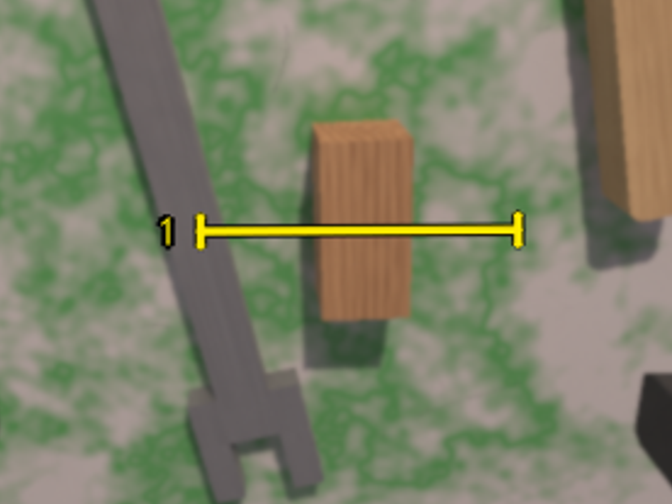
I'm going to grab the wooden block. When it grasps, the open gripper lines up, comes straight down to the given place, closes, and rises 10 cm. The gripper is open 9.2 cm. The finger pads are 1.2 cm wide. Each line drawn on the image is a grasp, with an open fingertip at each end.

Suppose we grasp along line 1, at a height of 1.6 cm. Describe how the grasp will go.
It's held firmly, and lifts cleanly.
